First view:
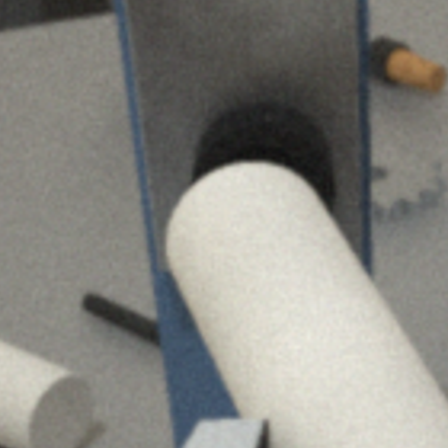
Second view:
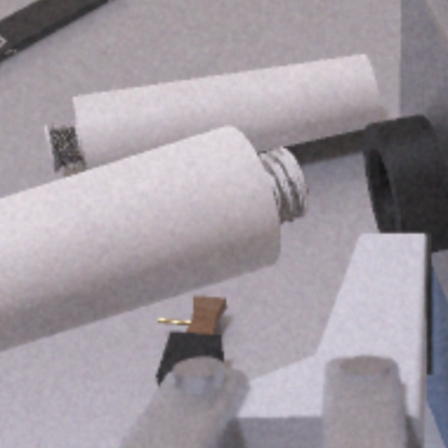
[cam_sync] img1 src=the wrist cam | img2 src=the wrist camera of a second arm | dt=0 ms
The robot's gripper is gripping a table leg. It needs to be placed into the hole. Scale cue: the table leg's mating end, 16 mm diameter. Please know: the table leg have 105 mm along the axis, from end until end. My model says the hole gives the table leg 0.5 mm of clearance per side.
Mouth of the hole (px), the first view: [263, 192]
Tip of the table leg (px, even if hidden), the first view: [237, 220]
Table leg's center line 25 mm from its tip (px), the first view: [266, 274]
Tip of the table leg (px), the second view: [292, 182]
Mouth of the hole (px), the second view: [381, 192]
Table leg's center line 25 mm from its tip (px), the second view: [179, 218]
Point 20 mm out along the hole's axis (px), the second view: [289, 211]
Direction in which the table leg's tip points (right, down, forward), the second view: [0.84, -0.28, 0.47]
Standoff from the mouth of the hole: 18.1 mm
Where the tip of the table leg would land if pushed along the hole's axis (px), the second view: [375, 165]
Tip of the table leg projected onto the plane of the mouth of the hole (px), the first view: [240, 177]

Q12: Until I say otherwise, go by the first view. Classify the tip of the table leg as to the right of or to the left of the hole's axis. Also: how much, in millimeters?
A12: 4.9 mm left

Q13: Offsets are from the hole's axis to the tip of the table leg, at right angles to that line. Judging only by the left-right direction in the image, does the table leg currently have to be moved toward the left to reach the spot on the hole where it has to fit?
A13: No

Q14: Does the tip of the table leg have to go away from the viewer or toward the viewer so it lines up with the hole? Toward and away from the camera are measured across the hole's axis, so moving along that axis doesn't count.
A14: Away

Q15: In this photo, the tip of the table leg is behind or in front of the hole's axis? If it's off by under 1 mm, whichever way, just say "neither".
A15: In front

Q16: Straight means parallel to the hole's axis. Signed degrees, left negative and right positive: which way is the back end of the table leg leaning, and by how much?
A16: +14°

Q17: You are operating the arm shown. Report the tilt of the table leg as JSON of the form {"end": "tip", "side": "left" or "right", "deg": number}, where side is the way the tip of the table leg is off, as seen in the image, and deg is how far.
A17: {"end": "tip", "side": "left", "deg": 14}

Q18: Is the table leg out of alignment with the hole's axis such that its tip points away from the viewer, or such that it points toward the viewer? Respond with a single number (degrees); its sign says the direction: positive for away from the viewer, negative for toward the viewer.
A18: 7

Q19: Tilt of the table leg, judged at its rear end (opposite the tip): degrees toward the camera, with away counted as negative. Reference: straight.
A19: 7°

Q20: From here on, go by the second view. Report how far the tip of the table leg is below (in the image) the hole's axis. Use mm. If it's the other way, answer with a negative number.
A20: -5.8

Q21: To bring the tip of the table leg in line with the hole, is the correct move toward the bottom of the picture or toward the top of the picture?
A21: Down
